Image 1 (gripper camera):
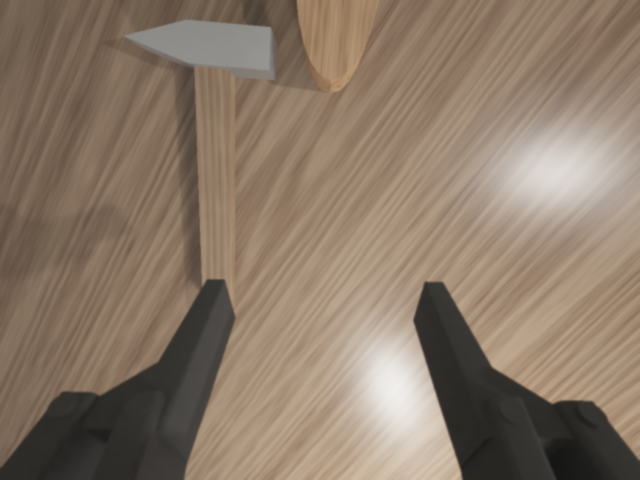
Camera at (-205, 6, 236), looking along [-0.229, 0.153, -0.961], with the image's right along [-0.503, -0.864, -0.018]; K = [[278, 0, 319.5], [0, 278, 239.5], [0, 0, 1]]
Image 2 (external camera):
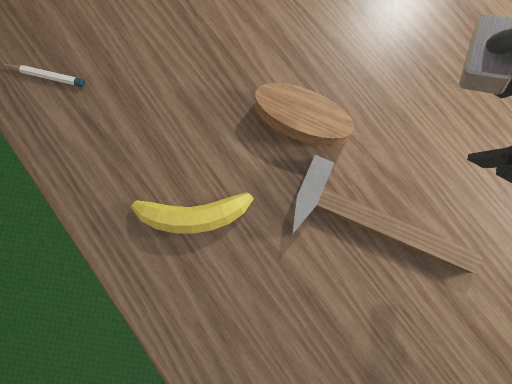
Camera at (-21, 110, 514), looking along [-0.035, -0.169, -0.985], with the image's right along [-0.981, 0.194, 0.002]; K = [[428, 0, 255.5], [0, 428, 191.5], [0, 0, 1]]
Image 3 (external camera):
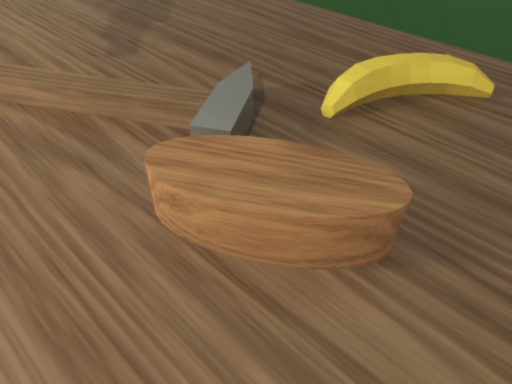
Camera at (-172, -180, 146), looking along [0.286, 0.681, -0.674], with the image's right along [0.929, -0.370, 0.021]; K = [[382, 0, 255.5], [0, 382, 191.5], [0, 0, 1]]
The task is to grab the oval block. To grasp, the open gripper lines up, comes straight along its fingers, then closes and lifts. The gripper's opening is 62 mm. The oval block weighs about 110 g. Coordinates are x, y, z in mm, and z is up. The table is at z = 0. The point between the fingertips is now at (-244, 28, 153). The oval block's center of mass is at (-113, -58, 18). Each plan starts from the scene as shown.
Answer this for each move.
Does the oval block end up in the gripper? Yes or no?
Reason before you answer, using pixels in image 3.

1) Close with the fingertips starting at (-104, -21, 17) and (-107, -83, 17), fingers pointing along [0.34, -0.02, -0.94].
Open fingertips: (259, 153) and (303, 232)
Their height above the table: 17 mm
Way in: a finger hits the oval block at (272, 211).
Answer: No

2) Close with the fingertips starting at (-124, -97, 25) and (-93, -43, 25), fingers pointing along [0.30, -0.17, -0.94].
Open fingertips: (285, 256) and (295, 161)
Their height above the table: 25 mm
Way in: a finger hits the oval block at (271, 139).
Answer: No

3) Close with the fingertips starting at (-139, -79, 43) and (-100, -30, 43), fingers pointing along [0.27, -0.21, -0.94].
Open fingertips: (233, 201) and (275, 120)
Their height above the table: 43 mm
Way in: clear.
Between the pads: nothing. They close 5 mm short of it.
Answer: No

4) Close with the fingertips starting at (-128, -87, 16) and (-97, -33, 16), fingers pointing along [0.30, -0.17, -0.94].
Open fingertips: (265, 254) and (279, 165)
Their height above the table: 16 mm
Way in: clear.
The fingers overlap it by 24 mm from their tips.
Width at the pads: 52 mm
Once gripped, the pads press on it head-on.
Weight: about 110 g
Center of mass: (270, 199)
The pads can hold that.
Answer: Yes

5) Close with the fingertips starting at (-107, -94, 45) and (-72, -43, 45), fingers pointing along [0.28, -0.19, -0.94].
Open fingertips: (325, 205) and (336, 121)
Their height above the table: 45 mm
Way in: clear.
Between the pads: nothing. They close 7 mm short of it.
Answer: No
